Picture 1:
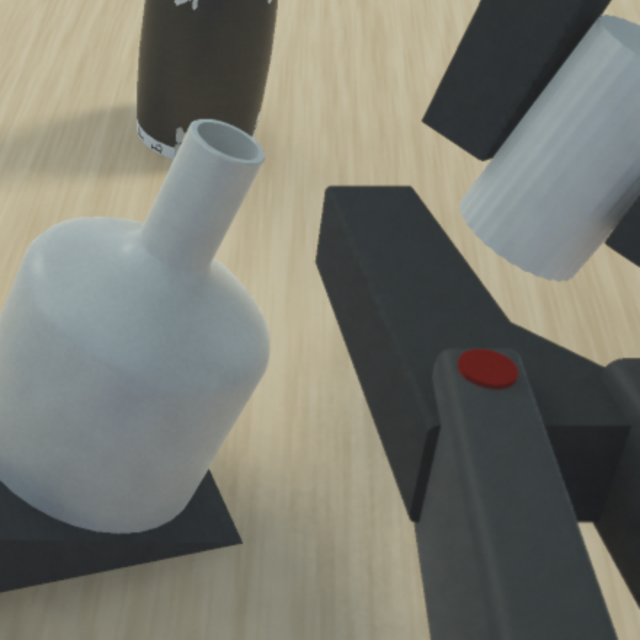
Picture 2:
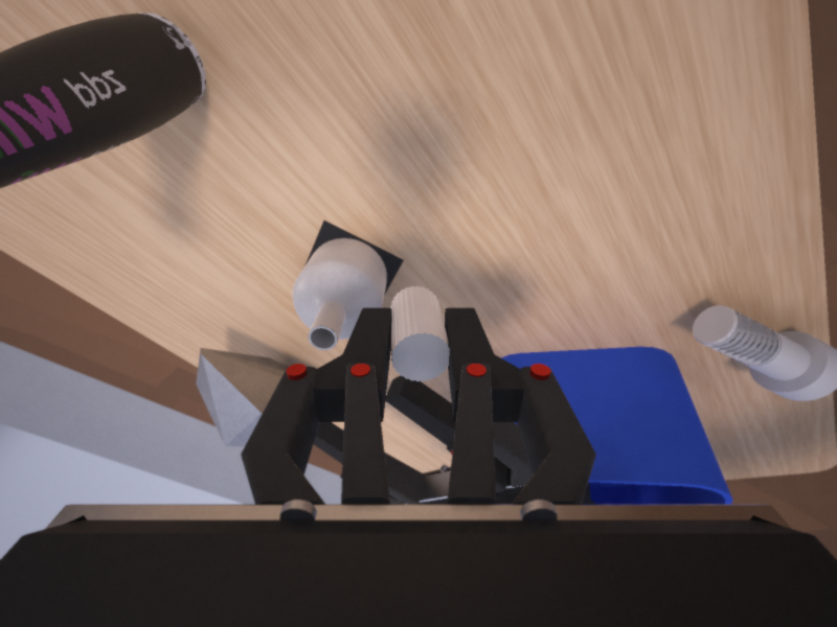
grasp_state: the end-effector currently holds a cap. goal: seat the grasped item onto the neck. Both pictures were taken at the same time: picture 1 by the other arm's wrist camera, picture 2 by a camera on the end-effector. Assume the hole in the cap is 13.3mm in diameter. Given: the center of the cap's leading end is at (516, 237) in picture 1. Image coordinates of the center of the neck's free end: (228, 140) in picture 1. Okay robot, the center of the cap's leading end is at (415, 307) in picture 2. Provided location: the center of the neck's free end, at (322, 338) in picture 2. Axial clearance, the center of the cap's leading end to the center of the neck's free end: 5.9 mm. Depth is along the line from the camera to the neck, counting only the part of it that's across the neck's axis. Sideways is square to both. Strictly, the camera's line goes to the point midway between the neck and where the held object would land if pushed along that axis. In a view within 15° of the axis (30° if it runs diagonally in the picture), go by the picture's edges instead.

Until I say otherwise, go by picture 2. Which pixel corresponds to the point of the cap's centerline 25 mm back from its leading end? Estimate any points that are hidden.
(420, 350)
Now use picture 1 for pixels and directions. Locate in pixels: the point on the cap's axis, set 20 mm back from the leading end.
(615, 114)
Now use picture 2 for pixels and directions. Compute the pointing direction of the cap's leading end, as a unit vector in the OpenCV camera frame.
[-0.07, -0.50, 0.86]
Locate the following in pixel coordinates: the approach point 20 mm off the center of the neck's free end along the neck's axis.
(309, 371)
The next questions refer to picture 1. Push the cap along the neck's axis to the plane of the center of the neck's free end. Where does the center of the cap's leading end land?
(492, 271)
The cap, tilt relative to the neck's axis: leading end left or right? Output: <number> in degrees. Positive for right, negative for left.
-4
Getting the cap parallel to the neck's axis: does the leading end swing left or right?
right
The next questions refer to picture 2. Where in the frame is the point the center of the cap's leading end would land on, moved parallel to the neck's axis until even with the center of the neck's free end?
(415, 299)
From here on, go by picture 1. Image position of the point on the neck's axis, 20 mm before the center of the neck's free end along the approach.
(291, 12)
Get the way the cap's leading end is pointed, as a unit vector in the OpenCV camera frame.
[-0.38, 0.76, 0.53]
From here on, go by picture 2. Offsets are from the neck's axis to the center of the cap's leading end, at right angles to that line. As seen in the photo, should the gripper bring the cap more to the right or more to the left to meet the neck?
It should bring it more to the left.
